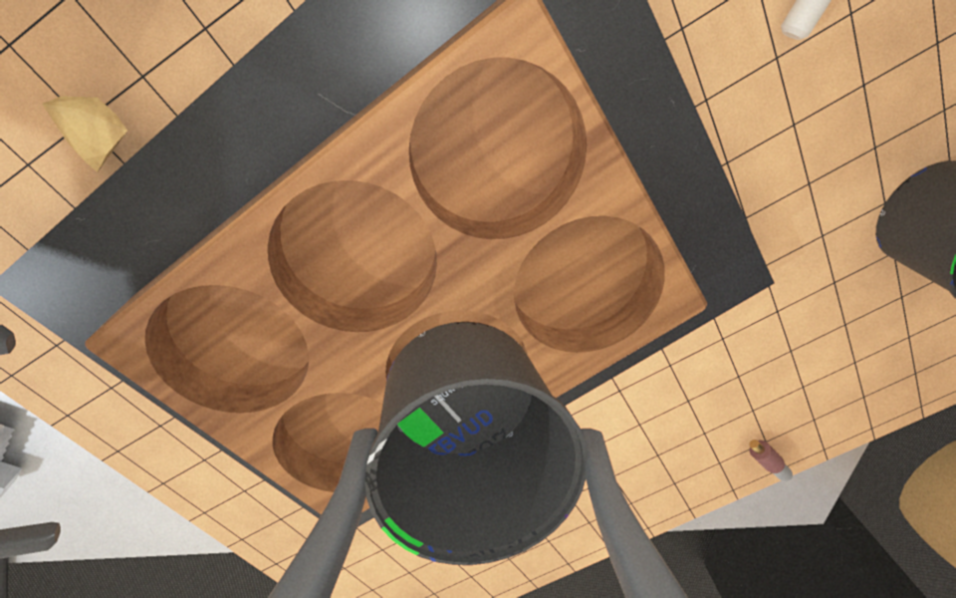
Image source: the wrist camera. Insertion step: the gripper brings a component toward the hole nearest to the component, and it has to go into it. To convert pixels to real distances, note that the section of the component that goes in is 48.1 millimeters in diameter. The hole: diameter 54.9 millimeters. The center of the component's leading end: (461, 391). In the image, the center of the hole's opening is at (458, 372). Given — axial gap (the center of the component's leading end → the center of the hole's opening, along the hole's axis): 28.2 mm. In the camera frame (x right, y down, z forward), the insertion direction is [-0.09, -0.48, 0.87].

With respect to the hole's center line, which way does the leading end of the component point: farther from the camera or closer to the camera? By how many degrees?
9 deg farther
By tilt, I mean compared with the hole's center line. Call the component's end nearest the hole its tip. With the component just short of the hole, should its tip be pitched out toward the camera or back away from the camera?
Out toward the camera
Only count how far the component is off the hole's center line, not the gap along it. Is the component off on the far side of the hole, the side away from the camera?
No
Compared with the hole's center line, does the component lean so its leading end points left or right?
Left
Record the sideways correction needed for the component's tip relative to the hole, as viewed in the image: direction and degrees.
Right, 3°
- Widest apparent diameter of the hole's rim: 144 px
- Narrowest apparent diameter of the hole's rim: 115 px
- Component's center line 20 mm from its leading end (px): (468, 426)
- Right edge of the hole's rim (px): (529, 365)
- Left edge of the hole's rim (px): (386, 380)
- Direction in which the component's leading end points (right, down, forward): [-0.13, -0.33, 0.93]
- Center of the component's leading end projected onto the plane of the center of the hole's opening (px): (456, 342)
